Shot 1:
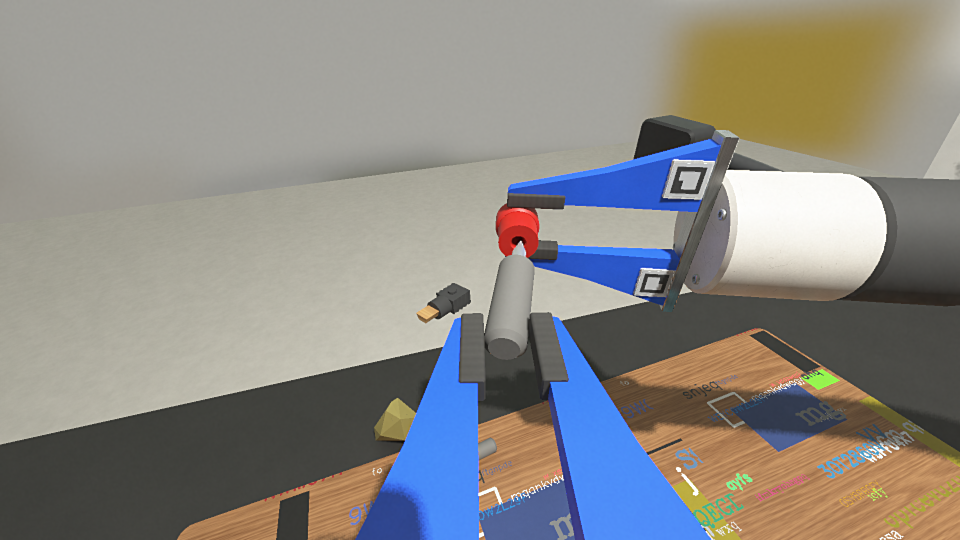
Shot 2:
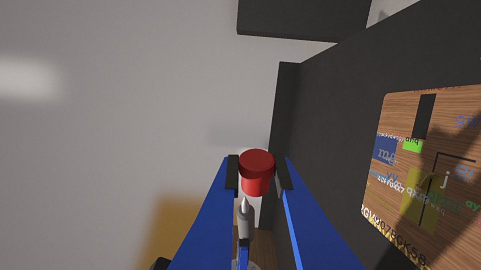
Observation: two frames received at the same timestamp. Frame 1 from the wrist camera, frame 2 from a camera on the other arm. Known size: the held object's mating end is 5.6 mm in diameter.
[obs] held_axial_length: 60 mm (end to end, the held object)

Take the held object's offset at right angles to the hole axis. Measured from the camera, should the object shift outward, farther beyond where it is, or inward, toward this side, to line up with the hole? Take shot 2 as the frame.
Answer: Outward

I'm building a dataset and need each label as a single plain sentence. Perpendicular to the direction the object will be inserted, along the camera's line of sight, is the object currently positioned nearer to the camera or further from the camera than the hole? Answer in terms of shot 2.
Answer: It is positioned nearer to the camera.

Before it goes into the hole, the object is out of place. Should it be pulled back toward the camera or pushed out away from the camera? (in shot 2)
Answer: Pushed out

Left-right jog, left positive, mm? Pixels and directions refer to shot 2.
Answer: -6.5 mm

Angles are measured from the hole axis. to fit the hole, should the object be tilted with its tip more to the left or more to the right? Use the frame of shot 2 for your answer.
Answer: right

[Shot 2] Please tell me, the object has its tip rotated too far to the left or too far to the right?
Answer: Too far to the left.

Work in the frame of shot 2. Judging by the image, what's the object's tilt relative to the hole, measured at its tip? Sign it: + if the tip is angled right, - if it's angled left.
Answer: -2°

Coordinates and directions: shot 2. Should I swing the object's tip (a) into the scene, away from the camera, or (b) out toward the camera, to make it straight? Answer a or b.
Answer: a

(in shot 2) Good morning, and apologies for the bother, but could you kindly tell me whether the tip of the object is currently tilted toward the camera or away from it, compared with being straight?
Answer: Toward

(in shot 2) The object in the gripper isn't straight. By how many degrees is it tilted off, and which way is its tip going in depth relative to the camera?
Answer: 7°, tip toward the camera
